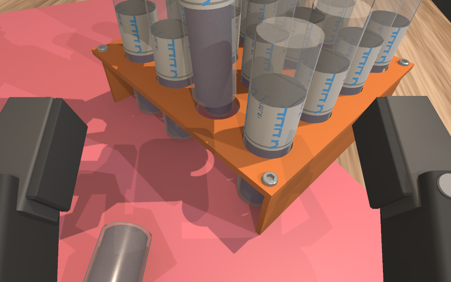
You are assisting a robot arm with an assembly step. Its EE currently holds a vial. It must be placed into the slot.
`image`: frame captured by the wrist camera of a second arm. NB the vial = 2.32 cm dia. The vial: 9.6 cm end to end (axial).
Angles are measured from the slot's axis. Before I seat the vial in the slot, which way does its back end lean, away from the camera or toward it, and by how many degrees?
Away from the camera, by 2 degrees.

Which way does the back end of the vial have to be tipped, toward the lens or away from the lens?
Toward the lens

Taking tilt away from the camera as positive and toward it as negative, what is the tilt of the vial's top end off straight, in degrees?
+2°

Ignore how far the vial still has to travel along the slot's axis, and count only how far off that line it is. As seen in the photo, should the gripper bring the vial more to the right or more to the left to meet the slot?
It should bring it more to the right.

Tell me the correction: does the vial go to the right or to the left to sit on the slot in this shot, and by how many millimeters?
To the right, 1.6 millimeters

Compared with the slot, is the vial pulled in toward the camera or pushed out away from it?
Pushed out

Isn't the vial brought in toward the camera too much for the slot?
No

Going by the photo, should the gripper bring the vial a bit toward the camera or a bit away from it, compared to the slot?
A bit toward the camera, 3.1 mm.

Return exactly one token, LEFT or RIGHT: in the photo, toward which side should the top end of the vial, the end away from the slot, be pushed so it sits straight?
RIGHT

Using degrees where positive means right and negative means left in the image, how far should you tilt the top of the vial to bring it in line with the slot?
4°
